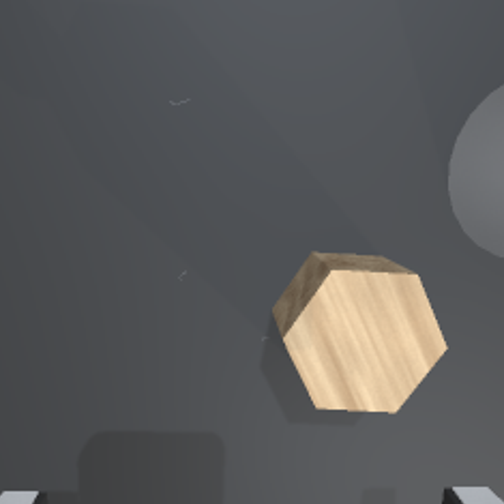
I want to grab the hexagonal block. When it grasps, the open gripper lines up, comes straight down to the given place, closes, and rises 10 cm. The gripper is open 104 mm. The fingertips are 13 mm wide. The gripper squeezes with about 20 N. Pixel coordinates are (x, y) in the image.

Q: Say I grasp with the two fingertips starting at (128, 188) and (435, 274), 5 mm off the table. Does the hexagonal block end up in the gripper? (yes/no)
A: no
